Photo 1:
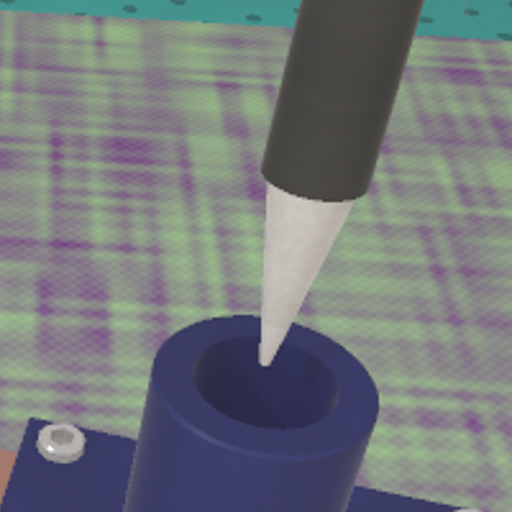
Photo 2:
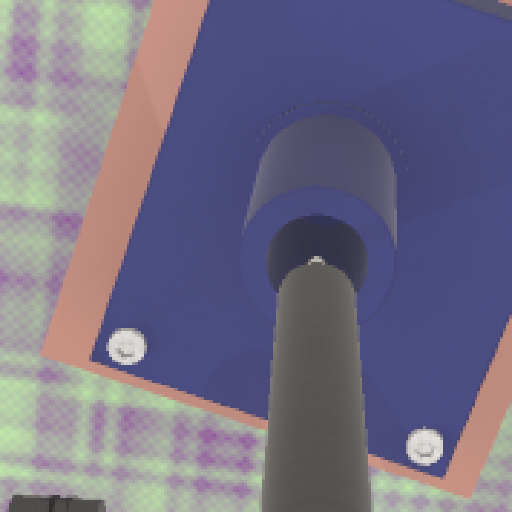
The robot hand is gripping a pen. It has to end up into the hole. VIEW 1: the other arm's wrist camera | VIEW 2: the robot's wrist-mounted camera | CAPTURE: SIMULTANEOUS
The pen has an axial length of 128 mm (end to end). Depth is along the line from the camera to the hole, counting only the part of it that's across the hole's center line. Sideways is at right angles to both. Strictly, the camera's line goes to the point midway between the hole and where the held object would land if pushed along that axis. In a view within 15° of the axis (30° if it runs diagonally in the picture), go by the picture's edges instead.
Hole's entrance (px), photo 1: [265, 381]
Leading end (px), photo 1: [264, 363]
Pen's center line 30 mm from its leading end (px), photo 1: [338, 87]
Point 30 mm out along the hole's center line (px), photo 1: [334, 121]
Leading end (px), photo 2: [316, 258]
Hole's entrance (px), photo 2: [317, 263]
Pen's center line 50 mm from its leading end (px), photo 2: [316, 369]
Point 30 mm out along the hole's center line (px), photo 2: [308, 342]
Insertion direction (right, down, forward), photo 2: [0.04, -0.30, 0.95]
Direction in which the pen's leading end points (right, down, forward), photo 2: [0.00, -0.21, 0.98]
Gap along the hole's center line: 1.4 mm
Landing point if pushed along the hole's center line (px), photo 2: [316, 255]
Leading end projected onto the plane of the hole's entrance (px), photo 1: [262, 373]
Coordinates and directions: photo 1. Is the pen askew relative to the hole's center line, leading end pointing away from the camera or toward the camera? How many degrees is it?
Toward, 5 degrees
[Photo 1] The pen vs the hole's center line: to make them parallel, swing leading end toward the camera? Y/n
No
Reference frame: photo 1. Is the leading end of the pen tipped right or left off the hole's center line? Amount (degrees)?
0 degrees
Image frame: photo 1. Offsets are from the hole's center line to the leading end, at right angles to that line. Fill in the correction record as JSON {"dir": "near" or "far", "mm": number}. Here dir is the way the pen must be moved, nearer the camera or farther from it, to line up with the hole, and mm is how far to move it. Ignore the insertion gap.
{"dir": "near", "mm": 1.1}
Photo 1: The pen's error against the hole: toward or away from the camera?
Away
